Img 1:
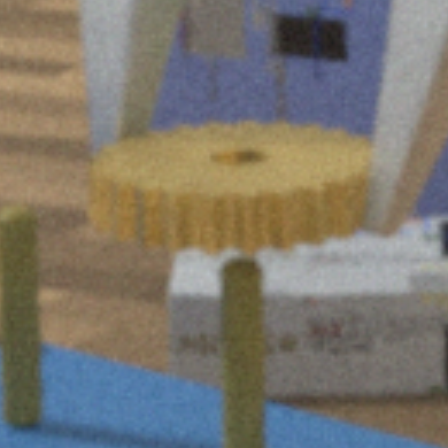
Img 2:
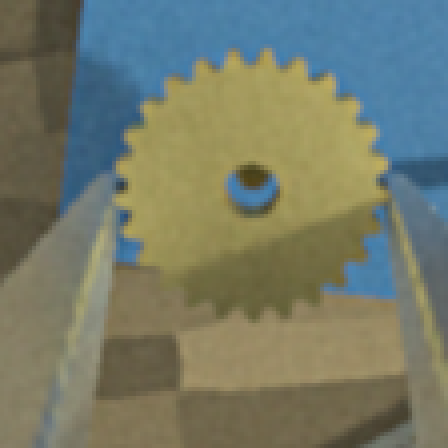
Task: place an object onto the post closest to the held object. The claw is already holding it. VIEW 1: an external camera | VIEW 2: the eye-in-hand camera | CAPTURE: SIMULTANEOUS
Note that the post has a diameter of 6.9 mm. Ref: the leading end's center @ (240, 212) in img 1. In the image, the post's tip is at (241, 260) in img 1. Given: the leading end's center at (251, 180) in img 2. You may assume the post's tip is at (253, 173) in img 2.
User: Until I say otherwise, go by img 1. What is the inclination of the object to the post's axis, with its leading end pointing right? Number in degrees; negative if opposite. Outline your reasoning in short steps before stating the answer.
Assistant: Leading end at (240, 212)
10 mm back along its center line: (238, 150)
If it were straight, that would be at (238, 150)
The difference has a component of 0.0 px left
At about 6.45 px/mm, that's 0.0 / 6.45 = 0.0 mm
Its tail end leans asin(0.0 / 10) = 0° that way
=> 0
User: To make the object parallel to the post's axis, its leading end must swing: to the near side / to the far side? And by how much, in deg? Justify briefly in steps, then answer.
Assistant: If it were straight, the object would be seen about 74° from end-on
It's seen about 74° from end-on
Its tail end leans 74 - 74 = 0°
=> 0 degrees
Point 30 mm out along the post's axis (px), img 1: (238, 74)
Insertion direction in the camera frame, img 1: [-0.01, 0.98, 0.20]
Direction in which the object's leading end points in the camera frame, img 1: [-0.01, 0.98, 0.20]
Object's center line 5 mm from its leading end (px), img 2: (251, 186)
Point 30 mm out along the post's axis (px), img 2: (252, 212)
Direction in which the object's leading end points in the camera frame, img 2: [0.00, -0.14, 0.99]
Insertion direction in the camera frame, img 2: [0.00, -0.14, 0.99]
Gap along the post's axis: 7.9 mm
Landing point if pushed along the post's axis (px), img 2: (252, 171)
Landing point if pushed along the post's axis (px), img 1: (240, 261)
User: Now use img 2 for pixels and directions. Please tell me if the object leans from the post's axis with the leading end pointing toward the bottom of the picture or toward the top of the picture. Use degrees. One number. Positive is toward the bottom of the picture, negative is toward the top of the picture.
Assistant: 0
